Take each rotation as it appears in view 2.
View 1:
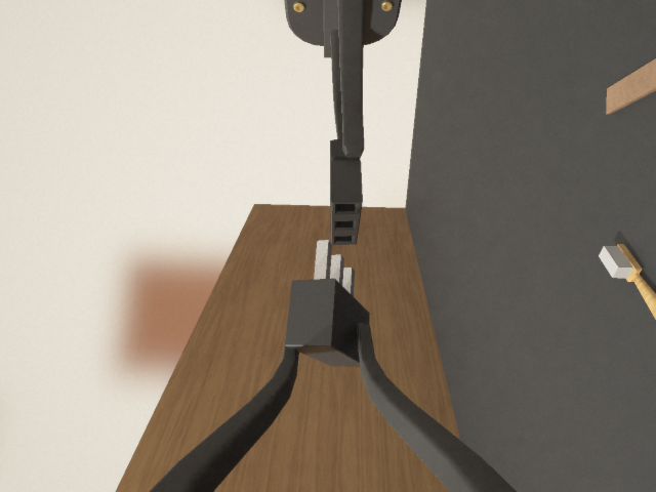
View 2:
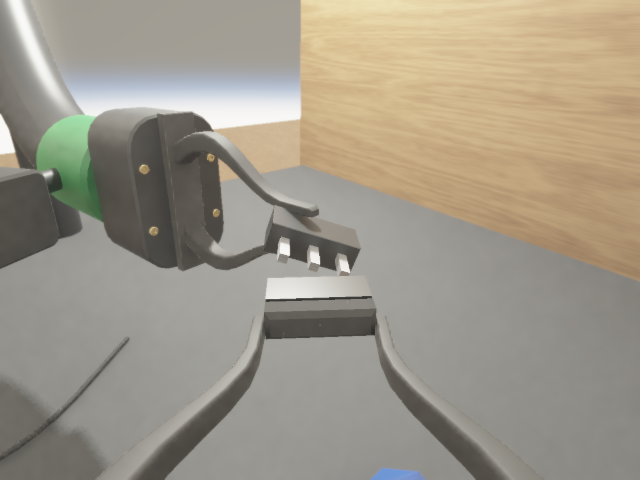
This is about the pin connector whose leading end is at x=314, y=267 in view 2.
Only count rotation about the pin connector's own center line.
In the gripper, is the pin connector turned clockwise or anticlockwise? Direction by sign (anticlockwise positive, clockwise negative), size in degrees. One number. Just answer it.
-19
